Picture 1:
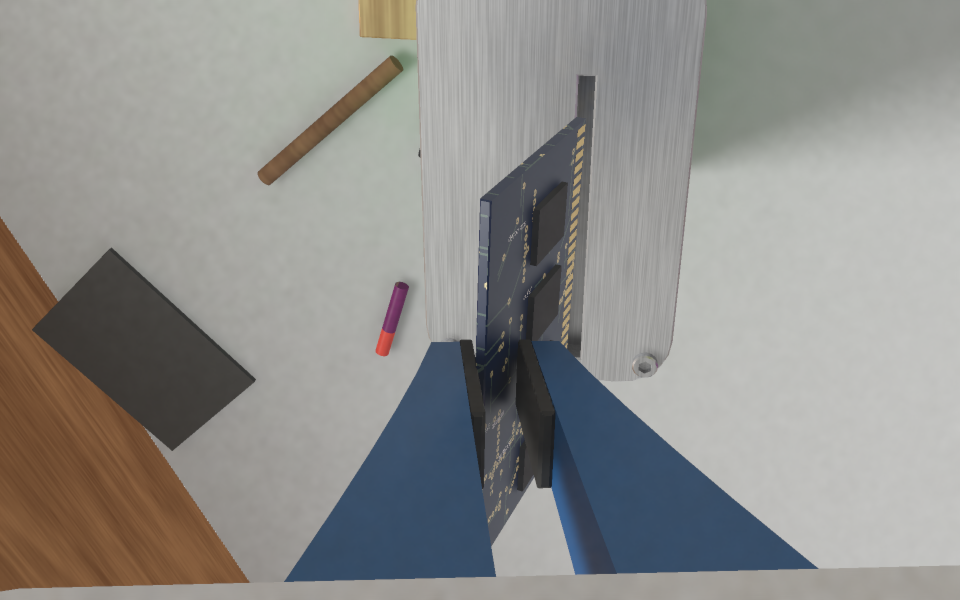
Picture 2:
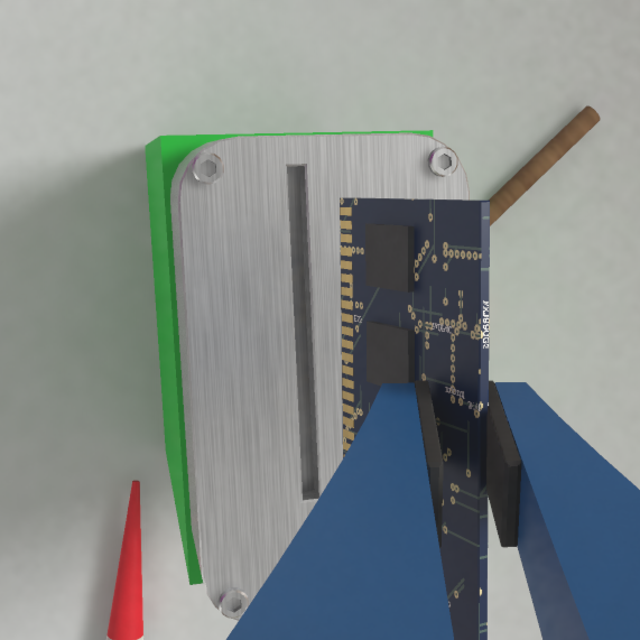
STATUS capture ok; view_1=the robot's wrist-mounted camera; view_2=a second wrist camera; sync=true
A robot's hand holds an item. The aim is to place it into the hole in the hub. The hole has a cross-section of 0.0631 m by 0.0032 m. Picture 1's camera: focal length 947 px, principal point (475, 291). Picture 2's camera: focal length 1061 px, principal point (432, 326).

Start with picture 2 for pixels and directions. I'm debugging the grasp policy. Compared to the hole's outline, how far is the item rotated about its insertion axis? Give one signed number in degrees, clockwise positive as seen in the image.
2°
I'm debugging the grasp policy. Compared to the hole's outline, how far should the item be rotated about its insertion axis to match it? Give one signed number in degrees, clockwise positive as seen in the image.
-2°
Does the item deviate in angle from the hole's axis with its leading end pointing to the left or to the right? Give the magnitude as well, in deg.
16° left
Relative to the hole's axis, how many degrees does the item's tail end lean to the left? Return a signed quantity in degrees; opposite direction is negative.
-16
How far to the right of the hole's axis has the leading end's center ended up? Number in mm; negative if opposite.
0.3
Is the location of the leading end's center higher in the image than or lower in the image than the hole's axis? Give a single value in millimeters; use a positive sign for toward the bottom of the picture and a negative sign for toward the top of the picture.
3.9
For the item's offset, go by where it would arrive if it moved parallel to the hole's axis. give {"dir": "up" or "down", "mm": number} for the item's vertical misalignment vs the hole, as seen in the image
{"dir": "down", "mm": 3.9}
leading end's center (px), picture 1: (567, 290)
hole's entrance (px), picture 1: (579, 227)
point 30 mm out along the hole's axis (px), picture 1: (570, 293)
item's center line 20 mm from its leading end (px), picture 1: (524, 345)
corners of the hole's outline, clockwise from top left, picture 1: (578, 76), (595, 76), (580, 358), (565, 357)
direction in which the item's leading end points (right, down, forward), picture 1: [0.41, -0.43, 0.81]
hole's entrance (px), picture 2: (303, 337)
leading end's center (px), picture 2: (346, 397)
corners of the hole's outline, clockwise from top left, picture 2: (287, 166), (304, 165), (319, 498), (302, 500)
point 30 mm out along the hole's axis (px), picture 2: (335, 365)
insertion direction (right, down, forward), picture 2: [-0.28, -0.14, 0.95]
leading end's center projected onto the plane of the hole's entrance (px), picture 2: (305, 357)
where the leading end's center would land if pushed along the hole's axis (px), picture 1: (579, 210)
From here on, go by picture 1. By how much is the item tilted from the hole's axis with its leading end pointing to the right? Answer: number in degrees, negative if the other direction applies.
16
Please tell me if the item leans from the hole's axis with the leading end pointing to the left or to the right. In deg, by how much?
16° right
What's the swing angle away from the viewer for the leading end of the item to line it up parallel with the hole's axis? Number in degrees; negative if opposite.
2
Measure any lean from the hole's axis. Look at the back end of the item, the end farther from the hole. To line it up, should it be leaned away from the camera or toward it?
Toward it
